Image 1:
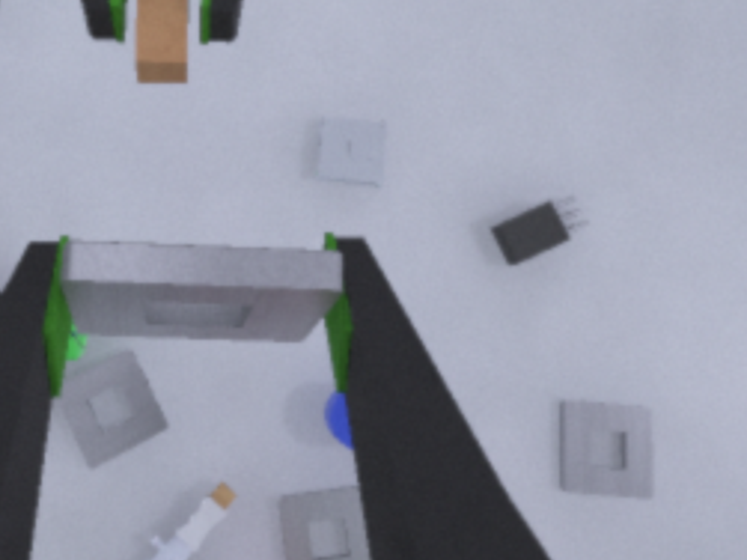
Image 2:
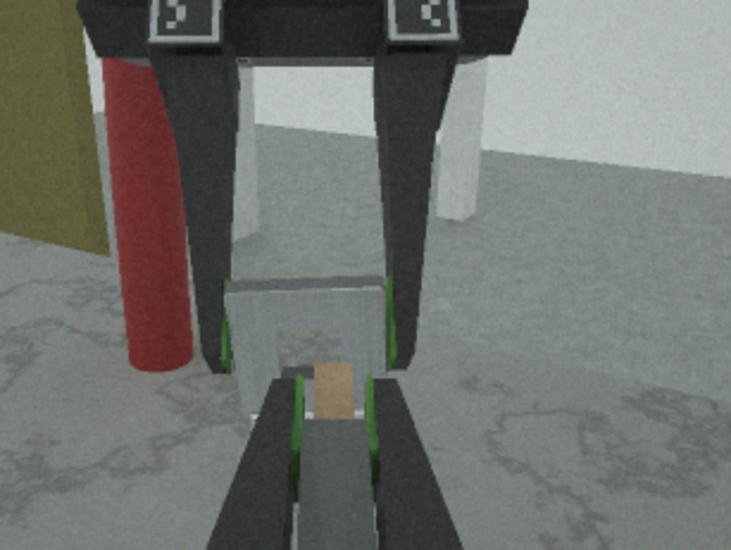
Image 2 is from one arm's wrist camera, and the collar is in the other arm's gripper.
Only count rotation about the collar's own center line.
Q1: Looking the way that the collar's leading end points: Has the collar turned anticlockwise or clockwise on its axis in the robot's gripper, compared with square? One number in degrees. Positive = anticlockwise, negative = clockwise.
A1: -3
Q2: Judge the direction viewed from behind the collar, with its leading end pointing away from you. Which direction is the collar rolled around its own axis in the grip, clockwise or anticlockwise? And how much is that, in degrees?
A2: Clockwise, 3 degrees
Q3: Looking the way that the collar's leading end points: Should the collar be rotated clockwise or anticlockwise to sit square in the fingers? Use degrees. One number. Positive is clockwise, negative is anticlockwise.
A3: -3
